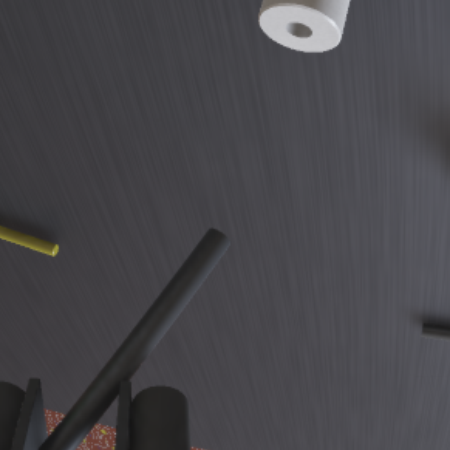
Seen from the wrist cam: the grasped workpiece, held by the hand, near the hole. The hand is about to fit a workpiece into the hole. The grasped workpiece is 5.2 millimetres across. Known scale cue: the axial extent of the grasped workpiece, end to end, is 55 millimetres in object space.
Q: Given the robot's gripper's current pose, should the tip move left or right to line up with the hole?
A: Right
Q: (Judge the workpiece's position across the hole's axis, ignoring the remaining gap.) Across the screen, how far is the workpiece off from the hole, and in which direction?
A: 3 mm to the left
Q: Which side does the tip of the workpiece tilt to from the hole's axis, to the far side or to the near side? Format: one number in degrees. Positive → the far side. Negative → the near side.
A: 13
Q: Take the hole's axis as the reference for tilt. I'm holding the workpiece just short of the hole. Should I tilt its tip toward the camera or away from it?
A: Toward the camera.
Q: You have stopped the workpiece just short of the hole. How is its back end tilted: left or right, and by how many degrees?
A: Left, 17°
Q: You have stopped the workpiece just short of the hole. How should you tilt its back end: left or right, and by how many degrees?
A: Right, 17°
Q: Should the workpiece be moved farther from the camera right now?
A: No
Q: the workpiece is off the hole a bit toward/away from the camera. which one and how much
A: away, 9 mm
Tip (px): (219, 237)
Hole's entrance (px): (298, 30)
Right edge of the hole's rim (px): (312, 34)
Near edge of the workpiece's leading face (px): (221, 232)
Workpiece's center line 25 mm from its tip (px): (143, 338)
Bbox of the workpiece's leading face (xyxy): [208, 228, 230, 245]
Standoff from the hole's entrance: 44 mm
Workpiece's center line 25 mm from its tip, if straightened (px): (178, 359)
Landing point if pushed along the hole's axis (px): (278, 46)
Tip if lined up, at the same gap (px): (238, 233)
